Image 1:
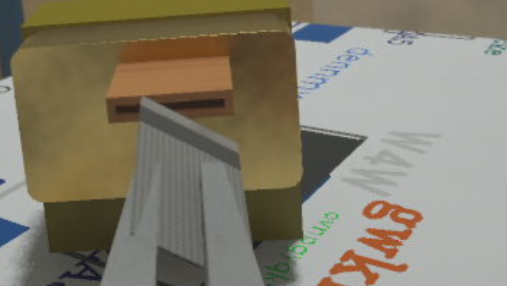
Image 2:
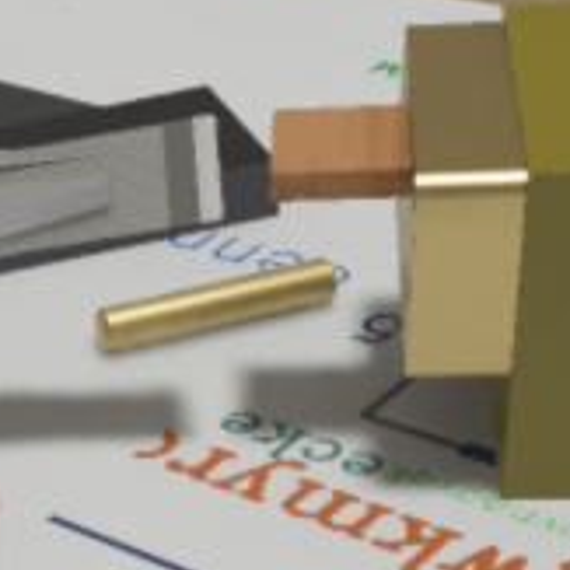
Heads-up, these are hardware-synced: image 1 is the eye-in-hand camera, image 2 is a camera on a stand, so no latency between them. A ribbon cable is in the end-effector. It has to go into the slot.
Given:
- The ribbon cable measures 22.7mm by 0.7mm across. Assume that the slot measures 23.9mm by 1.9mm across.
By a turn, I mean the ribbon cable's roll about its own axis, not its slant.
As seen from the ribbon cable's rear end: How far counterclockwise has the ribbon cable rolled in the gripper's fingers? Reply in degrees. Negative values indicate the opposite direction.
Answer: -29
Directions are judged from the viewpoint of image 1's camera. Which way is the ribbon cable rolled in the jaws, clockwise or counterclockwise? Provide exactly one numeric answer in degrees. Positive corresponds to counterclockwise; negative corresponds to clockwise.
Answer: -29
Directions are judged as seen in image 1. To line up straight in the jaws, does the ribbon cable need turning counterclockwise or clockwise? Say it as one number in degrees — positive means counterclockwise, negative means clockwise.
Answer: 29
